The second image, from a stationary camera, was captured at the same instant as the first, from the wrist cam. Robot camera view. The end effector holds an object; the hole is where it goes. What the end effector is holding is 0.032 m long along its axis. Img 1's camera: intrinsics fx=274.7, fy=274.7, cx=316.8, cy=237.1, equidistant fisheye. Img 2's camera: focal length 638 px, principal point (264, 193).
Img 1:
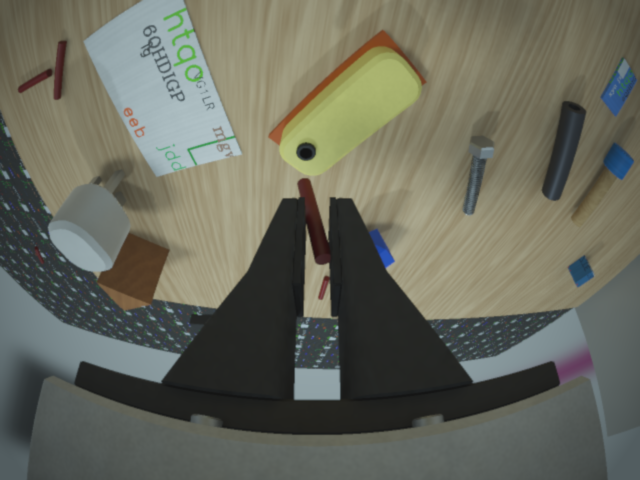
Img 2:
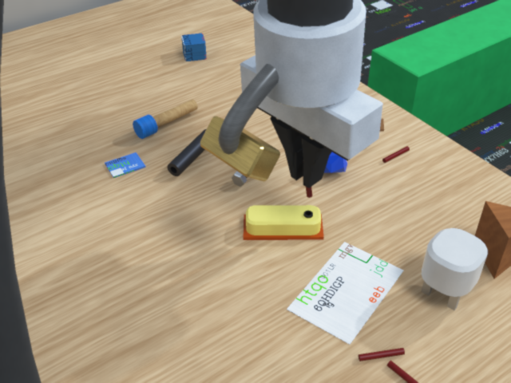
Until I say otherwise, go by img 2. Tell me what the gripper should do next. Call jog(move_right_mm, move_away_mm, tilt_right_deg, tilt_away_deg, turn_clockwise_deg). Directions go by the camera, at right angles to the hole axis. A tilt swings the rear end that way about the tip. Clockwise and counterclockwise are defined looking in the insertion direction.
jog(-0.1, 0.0, 8, -7, 0)
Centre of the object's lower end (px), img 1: (304, 183)
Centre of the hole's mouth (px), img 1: (306, 153)
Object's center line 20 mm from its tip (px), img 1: (315, 225)
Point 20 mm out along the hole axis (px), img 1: (304, 184)
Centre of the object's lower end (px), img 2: (309, 196)
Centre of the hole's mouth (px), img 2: (308, 213)
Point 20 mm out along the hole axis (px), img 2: (309, 195)
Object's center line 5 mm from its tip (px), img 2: (309, 190)
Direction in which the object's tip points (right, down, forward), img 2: [0.13, 0.83, 0.55]
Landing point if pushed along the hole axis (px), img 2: (308, 213)
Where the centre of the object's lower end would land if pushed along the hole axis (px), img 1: (305, 153)
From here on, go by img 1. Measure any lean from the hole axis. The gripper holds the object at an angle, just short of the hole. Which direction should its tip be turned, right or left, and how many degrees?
Right, 11.0 degrees
